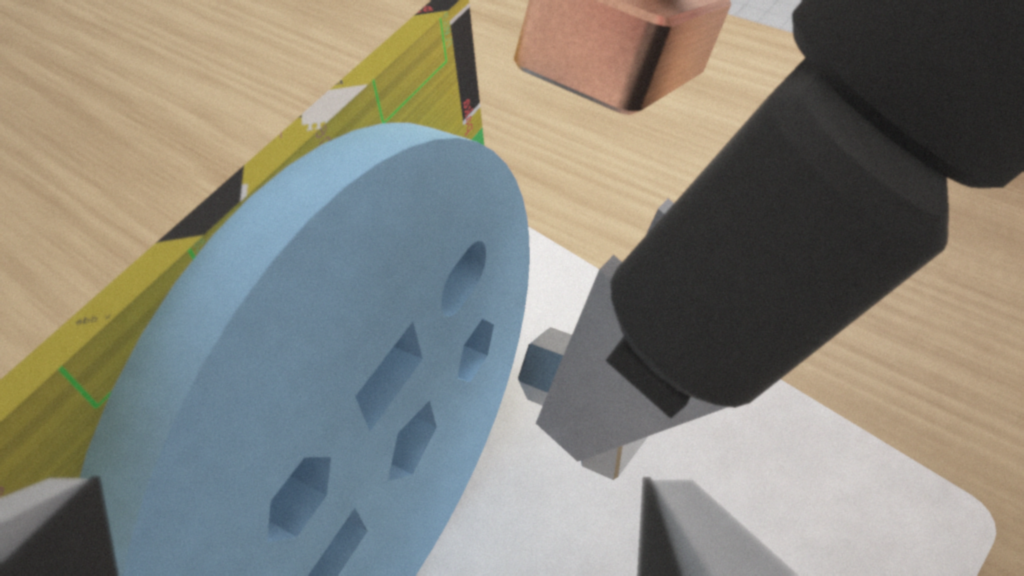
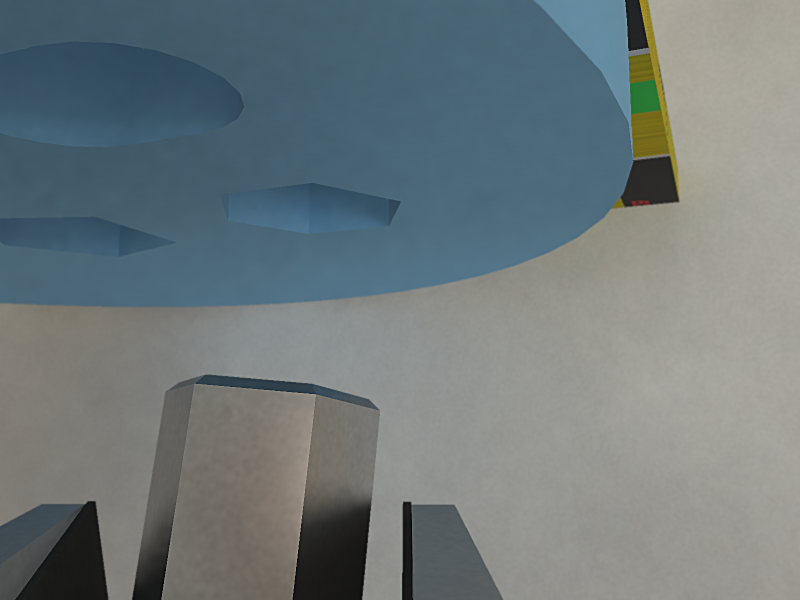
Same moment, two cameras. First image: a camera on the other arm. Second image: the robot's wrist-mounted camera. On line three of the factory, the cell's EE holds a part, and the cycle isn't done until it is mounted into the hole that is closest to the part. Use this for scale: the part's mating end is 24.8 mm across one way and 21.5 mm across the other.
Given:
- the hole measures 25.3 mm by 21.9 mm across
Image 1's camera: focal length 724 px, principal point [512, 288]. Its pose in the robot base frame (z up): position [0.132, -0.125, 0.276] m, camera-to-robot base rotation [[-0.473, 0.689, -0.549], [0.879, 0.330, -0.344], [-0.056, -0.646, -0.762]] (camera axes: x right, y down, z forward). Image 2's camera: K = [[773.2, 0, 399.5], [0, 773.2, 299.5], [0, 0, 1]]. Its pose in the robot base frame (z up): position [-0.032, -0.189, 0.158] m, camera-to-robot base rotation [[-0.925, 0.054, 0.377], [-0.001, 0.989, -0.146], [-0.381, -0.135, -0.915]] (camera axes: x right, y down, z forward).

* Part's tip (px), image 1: [535, 362]
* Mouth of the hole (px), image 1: [476, 350]
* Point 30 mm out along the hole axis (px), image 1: [554, 383]
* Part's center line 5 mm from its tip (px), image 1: [548, 367]
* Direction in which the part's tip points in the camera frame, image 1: [-0.84, -0.28, 0.46]
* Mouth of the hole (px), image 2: [310, 211]
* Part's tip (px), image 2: [273, 390]
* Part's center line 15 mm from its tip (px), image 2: [256, 525]
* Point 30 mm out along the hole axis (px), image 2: [306, 448]
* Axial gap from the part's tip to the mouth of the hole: 0.023 m
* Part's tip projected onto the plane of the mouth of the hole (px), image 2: [278, 195]
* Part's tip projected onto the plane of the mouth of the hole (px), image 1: [474, 336]
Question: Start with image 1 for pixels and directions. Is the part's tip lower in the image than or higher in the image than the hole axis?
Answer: Higher
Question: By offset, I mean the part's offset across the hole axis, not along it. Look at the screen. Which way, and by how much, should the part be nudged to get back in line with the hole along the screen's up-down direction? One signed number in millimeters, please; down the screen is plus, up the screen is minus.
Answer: +4 mm
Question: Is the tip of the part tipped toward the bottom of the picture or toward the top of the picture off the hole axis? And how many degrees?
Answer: Down, 1°
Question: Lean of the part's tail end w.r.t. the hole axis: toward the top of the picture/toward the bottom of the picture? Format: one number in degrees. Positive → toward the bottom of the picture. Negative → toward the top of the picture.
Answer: -1
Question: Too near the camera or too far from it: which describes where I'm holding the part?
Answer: Too near the camera.
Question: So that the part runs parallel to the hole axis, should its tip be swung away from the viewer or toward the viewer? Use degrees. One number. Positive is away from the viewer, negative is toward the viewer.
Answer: -7
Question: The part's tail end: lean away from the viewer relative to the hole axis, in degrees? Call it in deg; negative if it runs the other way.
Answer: -7
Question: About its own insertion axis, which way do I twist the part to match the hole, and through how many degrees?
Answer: Counterclockwise, through 22 degrees.
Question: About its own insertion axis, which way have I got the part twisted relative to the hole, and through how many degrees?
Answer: Clockwise, through 22 degrees.
